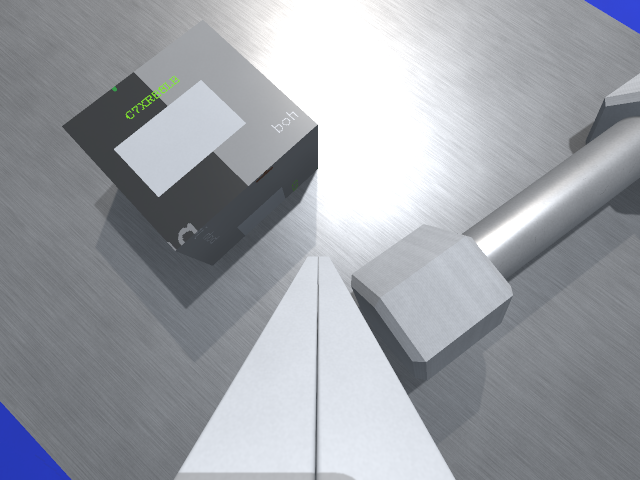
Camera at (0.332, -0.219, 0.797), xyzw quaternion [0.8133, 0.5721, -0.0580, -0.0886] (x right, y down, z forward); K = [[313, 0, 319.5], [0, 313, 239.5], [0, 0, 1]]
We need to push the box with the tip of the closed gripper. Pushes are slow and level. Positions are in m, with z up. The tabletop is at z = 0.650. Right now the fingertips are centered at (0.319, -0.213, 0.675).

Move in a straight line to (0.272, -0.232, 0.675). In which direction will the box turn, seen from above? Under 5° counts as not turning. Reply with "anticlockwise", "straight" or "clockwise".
straight

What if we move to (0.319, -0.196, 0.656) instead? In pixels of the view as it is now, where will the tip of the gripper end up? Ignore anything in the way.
(353, 261)

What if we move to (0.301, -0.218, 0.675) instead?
(293, 232)

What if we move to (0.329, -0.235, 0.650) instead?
(281, 313)

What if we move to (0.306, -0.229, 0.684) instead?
(264, 247)

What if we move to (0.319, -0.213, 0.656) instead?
(318, 274)

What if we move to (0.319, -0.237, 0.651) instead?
(270, 292)
